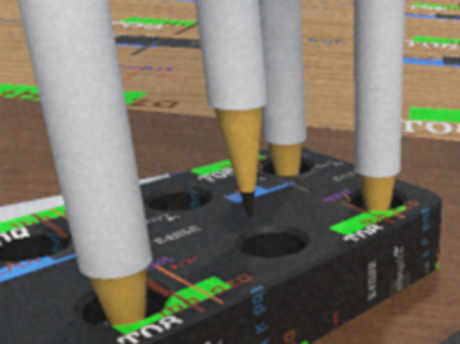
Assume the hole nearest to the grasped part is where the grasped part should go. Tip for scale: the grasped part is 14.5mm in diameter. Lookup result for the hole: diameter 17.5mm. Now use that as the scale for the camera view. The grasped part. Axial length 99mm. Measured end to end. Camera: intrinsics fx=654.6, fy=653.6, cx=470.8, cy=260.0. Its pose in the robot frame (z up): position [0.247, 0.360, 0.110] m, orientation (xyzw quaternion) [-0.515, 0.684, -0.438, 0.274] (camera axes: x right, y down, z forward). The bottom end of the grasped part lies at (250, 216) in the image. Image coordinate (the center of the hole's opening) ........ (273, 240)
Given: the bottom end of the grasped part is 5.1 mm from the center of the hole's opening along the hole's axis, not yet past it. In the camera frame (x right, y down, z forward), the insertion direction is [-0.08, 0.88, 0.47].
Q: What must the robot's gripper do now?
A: Move the grasped part 5.6 mm to the right and 6.6 mm toward the viewer. Then slide it straight in.
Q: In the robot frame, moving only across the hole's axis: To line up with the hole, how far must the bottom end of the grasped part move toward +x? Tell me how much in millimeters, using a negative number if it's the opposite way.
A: -6.7
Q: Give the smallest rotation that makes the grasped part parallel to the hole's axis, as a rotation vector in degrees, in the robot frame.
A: [1, 1, 0]
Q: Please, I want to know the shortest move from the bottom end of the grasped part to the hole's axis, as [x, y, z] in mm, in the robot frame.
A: [-6.7, -5.5, 0.0]
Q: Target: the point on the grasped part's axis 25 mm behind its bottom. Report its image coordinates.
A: (240, 130)
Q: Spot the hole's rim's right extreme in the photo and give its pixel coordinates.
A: (304, 238)
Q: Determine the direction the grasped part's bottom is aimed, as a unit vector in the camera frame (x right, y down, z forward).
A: [-0.07, 0.87, 0.48]
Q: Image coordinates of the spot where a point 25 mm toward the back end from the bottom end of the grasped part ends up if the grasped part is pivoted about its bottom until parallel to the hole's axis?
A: (242, 130)
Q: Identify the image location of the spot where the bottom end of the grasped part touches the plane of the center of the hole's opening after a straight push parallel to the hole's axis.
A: (251, 232)
